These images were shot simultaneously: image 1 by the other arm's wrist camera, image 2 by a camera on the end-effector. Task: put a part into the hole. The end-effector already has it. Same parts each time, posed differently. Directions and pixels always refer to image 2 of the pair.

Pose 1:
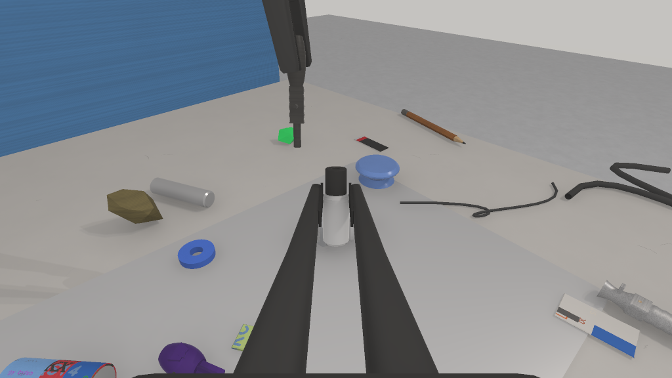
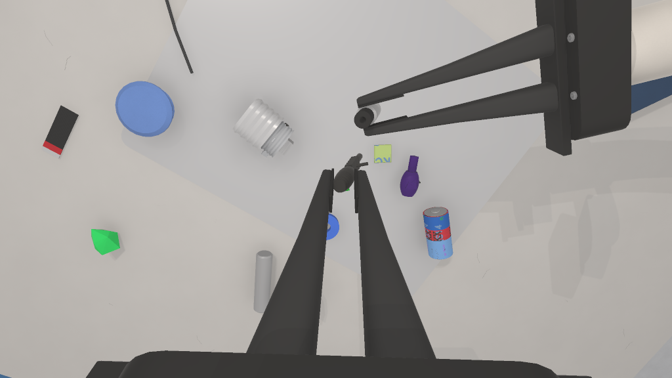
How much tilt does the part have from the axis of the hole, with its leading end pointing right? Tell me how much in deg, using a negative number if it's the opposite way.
1

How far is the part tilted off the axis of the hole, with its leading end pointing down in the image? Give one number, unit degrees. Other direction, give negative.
0
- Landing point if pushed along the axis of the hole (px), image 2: [362, 151]
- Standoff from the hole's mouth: 11 mm

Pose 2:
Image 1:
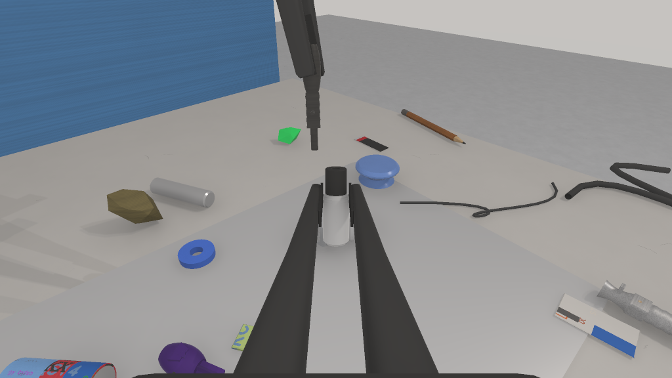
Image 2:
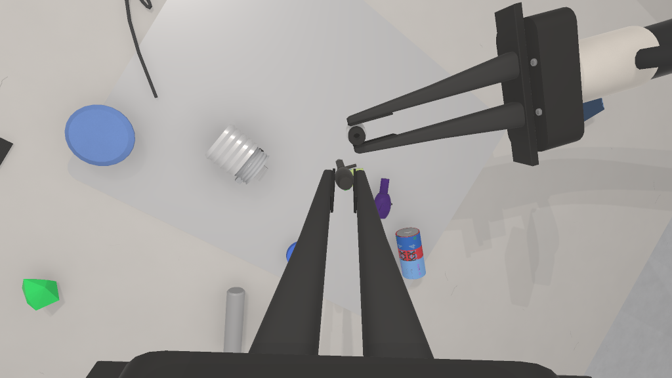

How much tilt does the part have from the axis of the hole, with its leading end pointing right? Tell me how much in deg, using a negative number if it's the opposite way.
-5

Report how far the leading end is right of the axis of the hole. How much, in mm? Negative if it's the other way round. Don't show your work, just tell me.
-12

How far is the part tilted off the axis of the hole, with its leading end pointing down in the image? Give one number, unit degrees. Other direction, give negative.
0
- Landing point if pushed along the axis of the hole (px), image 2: [339, 159]
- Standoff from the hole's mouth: 8 mm

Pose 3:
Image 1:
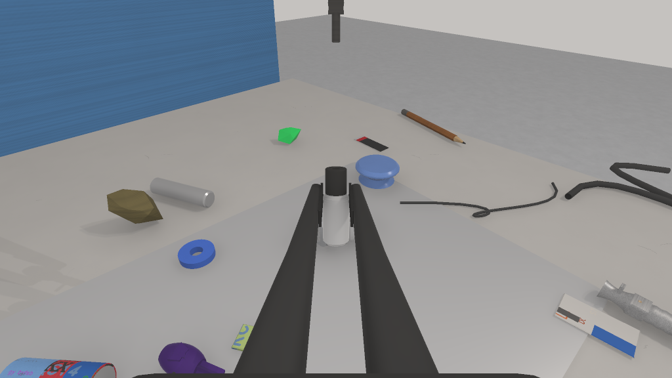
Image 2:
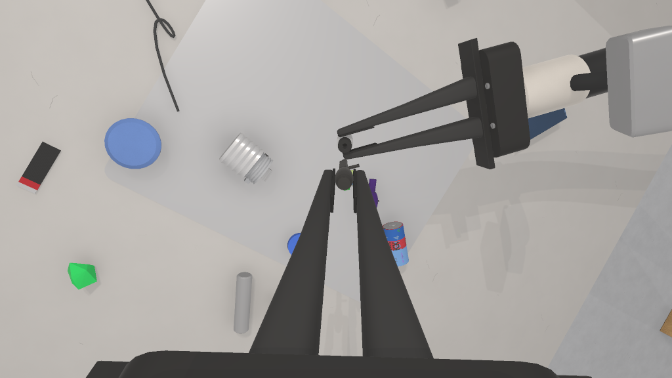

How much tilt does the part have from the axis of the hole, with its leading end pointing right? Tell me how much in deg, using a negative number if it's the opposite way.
0

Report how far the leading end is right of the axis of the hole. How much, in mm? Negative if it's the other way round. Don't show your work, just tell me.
0

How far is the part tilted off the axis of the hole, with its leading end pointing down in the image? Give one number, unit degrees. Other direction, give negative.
0
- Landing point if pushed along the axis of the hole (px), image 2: [344, 146]
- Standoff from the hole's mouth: 63 mm

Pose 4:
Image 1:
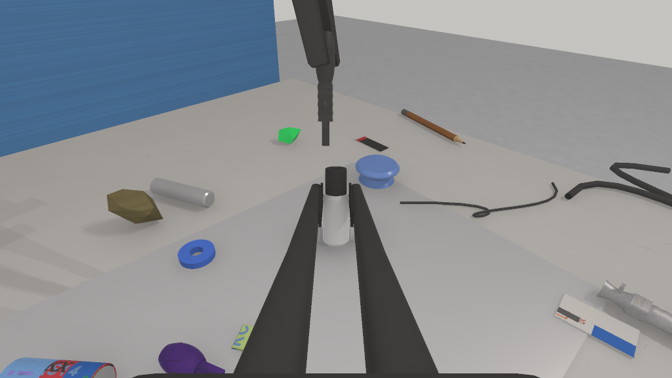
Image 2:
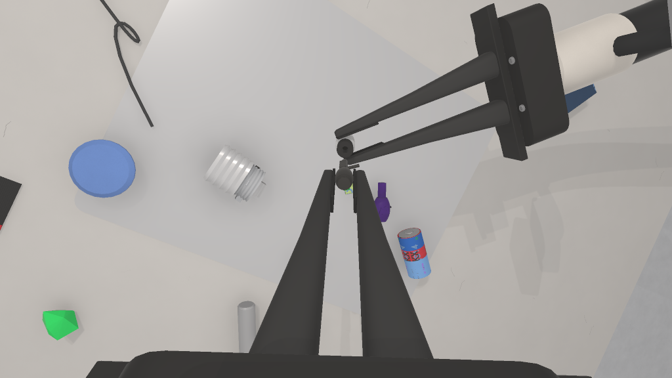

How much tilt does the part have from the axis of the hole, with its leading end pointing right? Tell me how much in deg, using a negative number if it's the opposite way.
0

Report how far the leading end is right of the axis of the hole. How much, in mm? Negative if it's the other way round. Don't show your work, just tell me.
0

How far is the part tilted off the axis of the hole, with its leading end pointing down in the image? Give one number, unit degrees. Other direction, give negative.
0
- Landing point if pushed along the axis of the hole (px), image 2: [344, 158]
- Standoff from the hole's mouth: 12 mm
